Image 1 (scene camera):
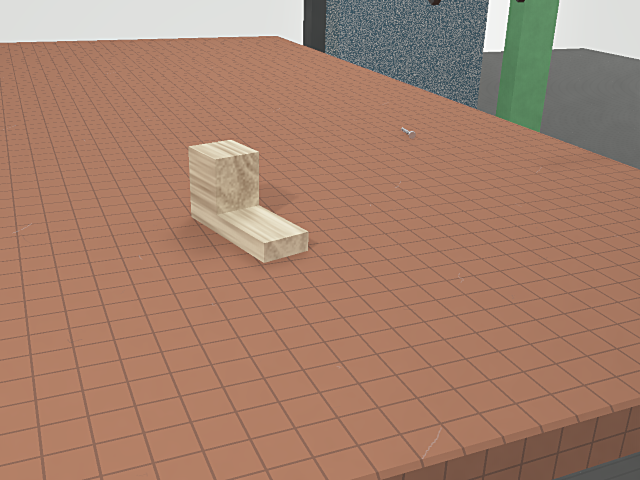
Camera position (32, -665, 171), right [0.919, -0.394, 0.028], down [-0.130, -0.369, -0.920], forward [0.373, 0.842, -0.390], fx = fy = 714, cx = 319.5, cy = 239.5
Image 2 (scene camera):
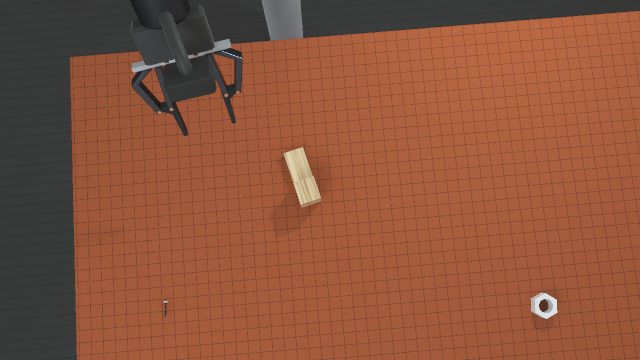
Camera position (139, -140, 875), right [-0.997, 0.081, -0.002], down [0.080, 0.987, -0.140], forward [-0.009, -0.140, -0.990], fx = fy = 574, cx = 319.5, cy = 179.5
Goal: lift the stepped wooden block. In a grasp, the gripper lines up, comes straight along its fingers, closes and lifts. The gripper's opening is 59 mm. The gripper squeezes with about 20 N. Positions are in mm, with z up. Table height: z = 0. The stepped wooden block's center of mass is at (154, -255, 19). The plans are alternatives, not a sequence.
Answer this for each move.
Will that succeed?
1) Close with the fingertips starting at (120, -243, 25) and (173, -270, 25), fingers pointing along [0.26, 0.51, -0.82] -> No.
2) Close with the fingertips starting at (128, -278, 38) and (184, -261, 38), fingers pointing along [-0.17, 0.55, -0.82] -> No.
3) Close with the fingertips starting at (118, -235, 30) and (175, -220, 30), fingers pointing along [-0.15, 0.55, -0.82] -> Yes.
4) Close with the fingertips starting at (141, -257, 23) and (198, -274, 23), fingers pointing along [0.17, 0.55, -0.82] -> No.
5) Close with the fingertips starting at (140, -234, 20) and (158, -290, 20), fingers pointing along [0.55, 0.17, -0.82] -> No.
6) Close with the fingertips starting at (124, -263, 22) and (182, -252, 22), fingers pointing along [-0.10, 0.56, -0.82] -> Yes.
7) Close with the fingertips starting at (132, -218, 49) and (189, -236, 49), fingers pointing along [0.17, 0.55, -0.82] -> No.
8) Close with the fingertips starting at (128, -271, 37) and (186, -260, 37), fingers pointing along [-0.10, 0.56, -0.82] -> No.
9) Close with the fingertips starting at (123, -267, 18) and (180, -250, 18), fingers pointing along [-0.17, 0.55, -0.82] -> Yes.
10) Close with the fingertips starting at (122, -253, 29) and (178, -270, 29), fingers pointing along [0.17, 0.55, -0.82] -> No.
